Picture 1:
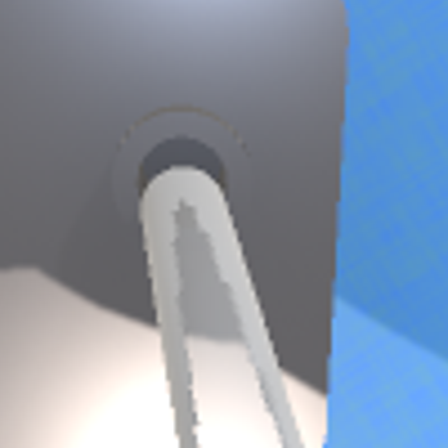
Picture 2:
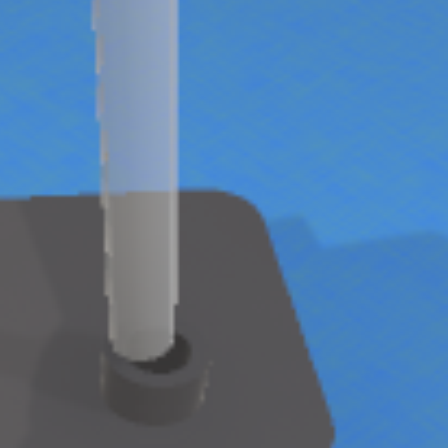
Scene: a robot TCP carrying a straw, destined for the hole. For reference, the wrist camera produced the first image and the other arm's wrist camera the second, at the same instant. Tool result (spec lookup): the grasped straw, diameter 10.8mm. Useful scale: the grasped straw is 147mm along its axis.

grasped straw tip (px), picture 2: (142, 336)

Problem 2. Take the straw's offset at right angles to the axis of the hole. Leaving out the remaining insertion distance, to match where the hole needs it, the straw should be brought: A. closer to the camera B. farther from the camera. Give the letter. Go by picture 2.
B

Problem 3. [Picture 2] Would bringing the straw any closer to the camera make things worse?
Yes
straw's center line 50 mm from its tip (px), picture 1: (212, 332)
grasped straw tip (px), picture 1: (183, 209)
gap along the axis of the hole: 3 mm
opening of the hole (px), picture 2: (157, 350)
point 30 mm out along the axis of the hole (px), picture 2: (177, 198)
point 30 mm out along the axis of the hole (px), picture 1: (182, 214)
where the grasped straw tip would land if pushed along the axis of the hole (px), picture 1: (183, 206)

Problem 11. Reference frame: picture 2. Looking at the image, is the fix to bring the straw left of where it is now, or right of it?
The fix is to bring it right.

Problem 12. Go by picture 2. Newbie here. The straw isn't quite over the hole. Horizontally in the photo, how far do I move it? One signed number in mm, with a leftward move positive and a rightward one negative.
-3 mm

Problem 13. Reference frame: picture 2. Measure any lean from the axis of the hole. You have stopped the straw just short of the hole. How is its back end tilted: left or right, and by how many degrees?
Left, 6°

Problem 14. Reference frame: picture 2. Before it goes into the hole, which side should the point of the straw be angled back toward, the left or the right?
It should be angled back toward the left.

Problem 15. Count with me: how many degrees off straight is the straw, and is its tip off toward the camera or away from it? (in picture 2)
5 degrees, away from the camera.

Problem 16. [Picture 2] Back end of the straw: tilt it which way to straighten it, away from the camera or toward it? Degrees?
Away from the camera, 5°
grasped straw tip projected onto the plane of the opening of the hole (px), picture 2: (140, 352)
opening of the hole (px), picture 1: (182, 183)
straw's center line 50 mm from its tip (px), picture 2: (136, 72)
